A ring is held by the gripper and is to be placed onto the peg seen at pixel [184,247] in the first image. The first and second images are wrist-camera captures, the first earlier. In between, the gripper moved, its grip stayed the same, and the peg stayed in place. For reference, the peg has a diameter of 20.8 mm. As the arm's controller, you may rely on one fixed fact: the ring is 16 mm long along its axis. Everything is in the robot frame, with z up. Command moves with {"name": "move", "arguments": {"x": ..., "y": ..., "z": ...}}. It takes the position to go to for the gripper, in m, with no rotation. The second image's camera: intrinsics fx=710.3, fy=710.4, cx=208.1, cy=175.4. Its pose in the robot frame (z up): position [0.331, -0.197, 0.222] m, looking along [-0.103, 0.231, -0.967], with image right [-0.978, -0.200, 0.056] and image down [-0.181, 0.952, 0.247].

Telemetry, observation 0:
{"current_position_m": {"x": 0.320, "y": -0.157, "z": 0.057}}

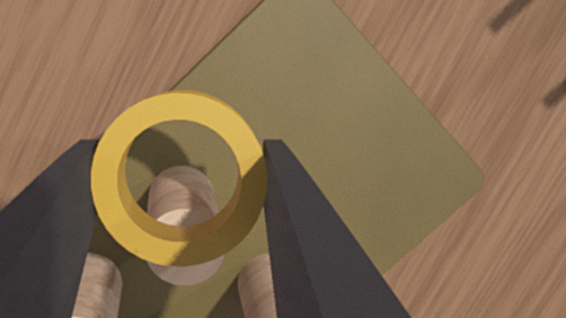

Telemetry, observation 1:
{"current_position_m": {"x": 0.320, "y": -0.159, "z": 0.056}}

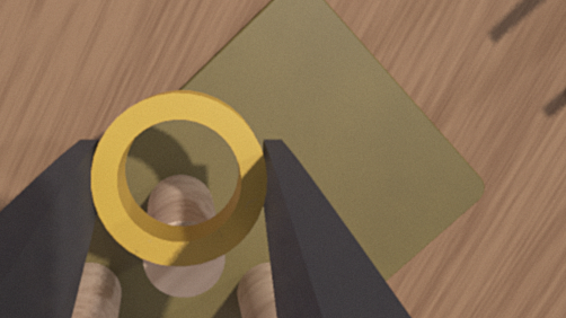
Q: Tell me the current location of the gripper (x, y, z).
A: {"x": 0.320, "y": -0.159, "z": 0.056}
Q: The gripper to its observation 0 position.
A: {"name": "move", "arguments": {"x": 0.320, "y": -0.157, "z": 0.057}}
